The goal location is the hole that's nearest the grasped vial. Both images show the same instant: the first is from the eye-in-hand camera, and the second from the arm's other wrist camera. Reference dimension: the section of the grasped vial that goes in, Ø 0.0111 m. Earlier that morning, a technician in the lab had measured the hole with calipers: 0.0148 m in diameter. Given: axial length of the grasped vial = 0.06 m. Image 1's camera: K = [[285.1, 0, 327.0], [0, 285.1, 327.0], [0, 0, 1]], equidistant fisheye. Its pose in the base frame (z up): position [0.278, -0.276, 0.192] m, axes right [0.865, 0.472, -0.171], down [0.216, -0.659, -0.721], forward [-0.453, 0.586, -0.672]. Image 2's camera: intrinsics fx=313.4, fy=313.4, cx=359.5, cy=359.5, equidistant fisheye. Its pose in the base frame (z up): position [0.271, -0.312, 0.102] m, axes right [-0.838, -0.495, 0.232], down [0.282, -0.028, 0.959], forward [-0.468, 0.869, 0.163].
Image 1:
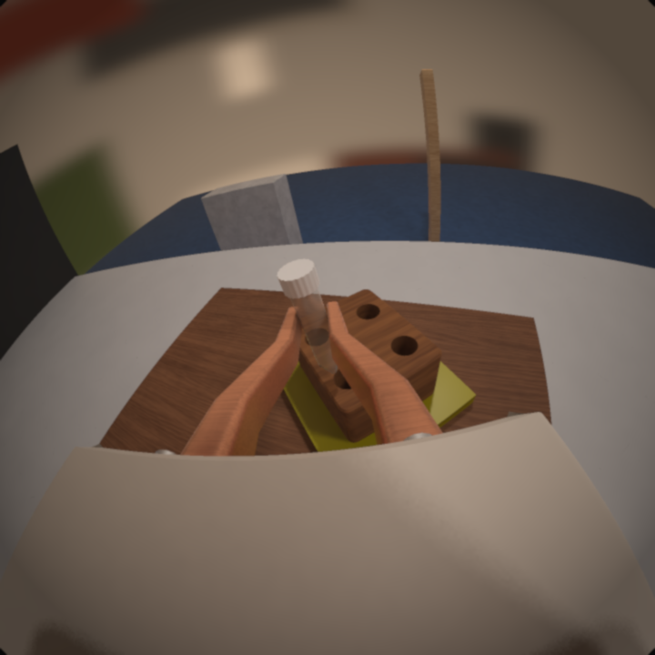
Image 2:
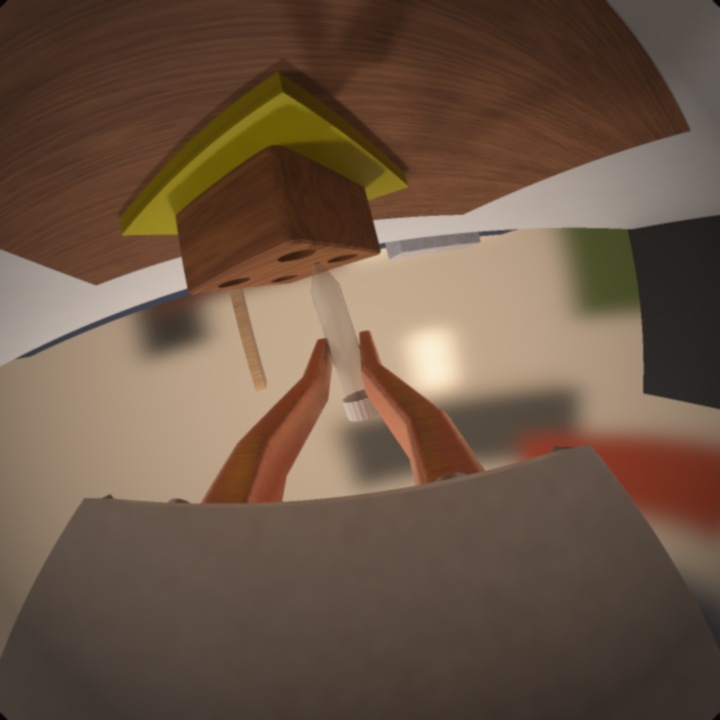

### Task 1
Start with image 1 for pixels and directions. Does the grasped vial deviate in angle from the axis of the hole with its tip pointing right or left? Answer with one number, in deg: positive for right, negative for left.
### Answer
4
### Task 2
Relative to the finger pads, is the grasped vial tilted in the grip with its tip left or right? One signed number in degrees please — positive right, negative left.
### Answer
7
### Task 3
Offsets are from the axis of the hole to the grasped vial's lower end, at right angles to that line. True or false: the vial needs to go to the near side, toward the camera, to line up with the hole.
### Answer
True
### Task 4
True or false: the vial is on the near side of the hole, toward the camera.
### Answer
False
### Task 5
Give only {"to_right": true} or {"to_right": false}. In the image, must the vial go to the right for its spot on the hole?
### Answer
{"to_right": true}
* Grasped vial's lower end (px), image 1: (333, 371)
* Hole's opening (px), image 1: (347, 377)
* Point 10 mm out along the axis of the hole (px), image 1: (345, 364)
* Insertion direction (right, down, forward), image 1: [0.17, 0.72, 0.67]
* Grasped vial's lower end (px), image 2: (316, 263)
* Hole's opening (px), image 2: (296, 255)
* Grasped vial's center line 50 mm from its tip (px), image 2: (358, 390)
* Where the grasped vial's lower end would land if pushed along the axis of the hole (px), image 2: (314, 251)
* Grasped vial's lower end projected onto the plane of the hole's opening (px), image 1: (334, 376)
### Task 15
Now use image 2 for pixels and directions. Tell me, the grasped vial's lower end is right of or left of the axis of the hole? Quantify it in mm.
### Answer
Right, 7 mm
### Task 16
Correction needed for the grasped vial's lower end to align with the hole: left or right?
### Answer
Left
